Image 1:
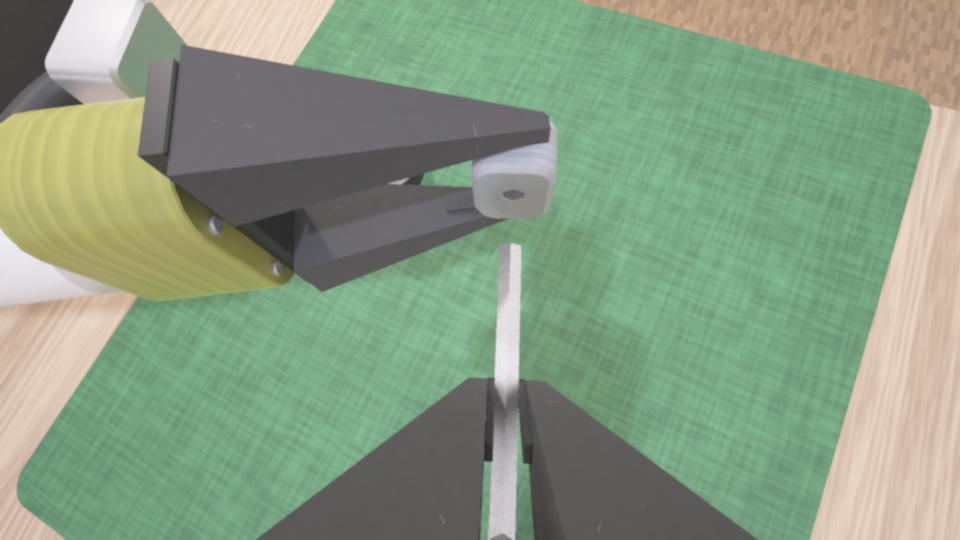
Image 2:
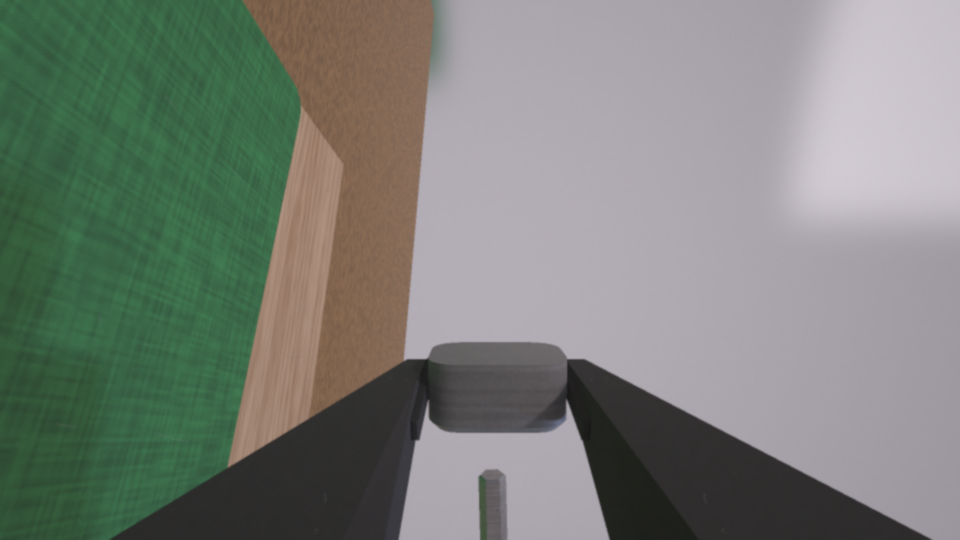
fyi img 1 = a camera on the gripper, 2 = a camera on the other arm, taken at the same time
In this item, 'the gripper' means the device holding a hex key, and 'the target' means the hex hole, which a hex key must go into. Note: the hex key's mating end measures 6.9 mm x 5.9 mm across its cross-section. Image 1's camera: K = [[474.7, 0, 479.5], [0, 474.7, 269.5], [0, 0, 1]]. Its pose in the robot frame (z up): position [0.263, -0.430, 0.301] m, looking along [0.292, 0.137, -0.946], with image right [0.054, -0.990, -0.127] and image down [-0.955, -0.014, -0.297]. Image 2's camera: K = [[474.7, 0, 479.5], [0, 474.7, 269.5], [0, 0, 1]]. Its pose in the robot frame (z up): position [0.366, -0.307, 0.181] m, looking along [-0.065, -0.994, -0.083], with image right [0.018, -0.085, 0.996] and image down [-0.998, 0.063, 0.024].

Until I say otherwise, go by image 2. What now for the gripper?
Move the hex key 2.3 mm right. Then slide it straight in.
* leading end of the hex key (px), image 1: [510, 246]
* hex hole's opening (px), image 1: [513, 196]
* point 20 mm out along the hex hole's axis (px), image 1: [510, 262]
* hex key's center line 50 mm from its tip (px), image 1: [504, 434]
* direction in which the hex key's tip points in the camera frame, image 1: [0.05, -0.94, 0.33]
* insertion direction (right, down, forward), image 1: [0.06, -0.95, 0.31]
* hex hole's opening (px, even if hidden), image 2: [501, 416]
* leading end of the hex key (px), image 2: [492, 474]
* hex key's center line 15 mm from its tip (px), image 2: [493, 532]
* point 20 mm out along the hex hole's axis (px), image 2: [501, 495]
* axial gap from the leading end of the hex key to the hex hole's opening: 14.5 mm
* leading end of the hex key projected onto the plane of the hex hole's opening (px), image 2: [492, 417]
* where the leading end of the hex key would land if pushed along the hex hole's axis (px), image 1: [512, 200]
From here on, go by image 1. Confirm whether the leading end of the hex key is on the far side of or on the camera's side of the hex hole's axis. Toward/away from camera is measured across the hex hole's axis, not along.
far side
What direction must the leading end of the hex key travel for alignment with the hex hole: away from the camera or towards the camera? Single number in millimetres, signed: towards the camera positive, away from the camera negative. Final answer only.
2.4
